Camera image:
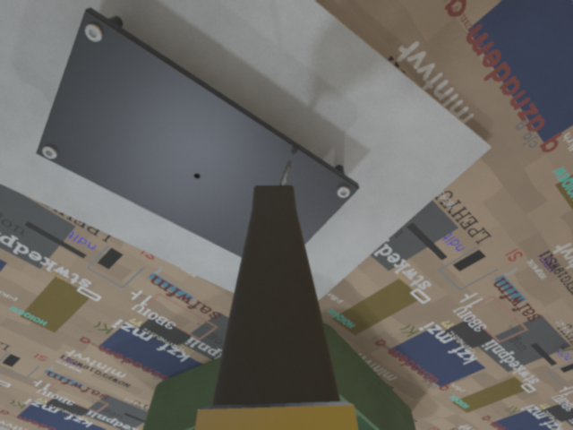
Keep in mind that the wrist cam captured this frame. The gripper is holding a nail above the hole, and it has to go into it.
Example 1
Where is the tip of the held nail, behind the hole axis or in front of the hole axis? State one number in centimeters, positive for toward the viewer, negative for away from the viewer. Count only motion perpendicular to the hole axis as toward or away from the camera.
2.1

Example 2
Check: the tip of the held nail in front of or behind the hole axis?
in front

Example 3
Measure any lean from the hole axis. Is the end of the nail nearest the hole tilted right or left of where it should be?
right

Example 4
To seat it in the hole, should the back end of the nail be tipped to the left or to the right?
right
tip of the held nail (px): (290, 160)
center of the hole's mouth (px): (197, 176)
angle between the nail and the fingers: 11°
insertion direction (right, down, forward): [0.01, -0.58, 0.81]
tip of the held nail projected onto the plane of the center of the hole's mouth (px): (290, 157)
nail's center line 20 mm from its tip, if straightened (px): (290, 183)
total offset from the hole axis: 4.5 cm
